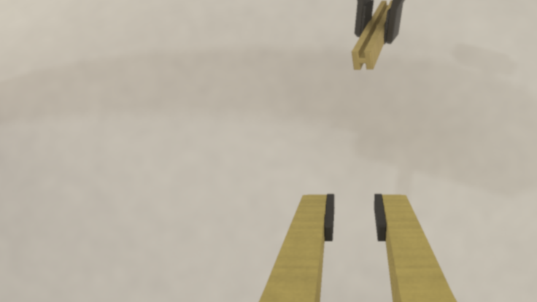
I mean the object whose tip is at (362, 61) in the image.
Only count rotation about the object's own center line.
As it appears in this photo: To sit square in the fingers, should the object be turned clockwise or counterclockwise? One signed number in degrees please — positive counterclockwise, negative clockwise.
-12
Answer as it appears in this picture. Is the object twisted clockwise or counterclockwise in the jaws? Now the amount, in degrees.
12 degrees counterclockwise
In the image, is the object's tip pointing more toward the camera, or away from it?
toward
